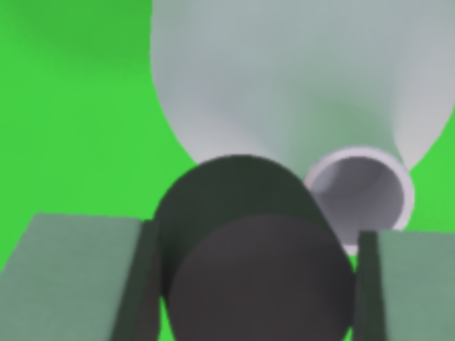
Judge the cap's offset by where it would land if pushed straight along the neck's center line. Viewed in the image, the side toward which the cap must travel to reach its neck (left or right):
Right
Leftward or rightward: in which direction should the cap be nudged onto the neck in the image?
Rightward
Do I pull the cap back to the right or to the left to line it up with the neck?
right
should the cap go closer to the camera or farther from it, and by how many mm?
farther from the camera, 4.5 mm
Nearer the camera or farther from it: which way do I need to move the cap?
Farther from it.
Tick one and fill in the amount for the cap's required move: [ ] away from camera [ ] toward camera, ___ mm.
Away from camera, 4.5 mm
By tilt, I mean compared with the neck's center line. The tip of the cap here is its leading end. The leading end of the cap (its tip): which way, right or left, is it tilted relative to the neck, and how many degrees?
Left, 7°
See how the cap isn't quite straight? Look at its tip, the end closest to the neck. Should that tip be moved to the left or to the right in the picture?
Right
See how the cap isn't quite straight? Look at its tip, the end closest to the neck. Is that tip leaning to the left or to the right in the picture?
Left
